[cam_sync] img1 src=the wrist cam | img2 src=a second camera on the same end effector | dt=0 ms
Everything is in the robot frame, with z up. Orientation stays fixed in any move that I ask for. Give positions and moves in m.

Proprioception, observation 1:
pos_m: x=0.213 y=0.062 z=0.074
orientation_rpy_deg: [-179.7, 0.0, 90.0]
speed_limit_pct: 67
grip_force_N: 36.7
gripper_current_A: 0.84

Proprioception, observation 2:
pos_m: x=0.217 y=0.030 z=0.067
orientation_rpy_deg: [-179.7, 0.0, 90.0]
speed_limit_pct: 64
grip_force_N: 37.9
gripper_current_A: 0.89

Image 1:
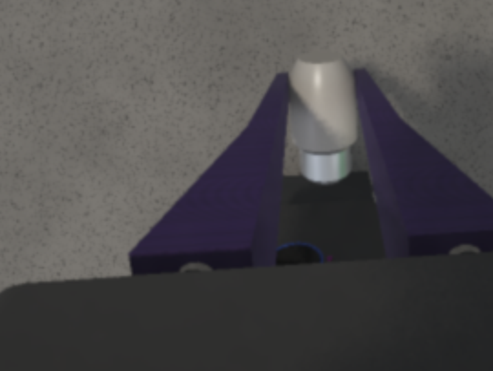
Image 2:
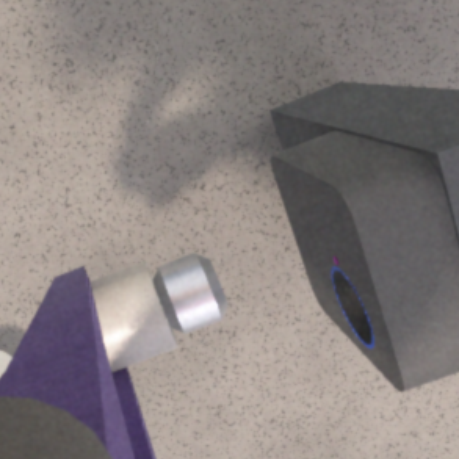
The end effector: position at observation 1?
x=0.213 y=0.062 z=0.074
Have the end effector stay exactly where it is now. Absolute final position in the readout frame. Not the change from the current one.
x=0.217 y=0.030 z=0.067
